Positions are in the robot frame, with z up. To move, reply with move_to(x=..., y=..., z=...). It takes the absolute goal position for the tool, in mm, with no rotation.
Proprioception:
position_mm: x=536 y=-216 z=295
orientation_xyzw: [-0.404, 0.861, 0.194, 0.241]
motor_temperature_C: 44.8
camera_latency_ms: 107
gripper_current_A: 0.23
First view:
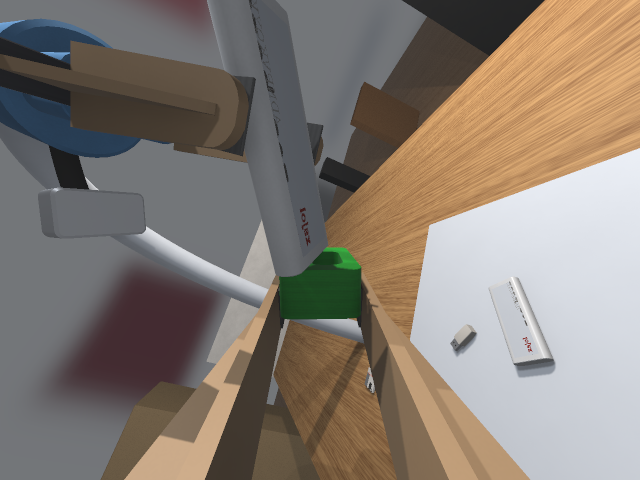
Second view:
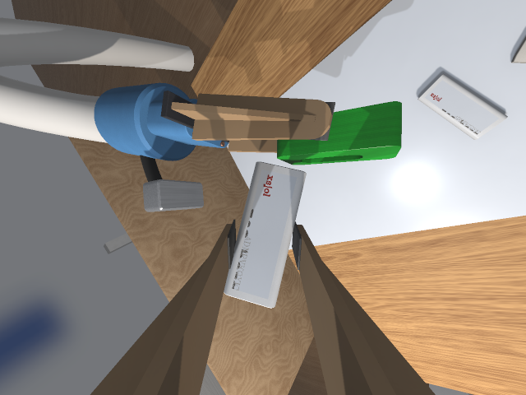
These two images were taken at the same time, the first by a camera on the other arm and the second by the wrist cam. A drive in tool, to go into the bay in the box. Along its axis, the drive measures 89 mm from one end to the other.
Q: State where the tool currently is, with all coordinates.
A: x=536 y=-216 z=295
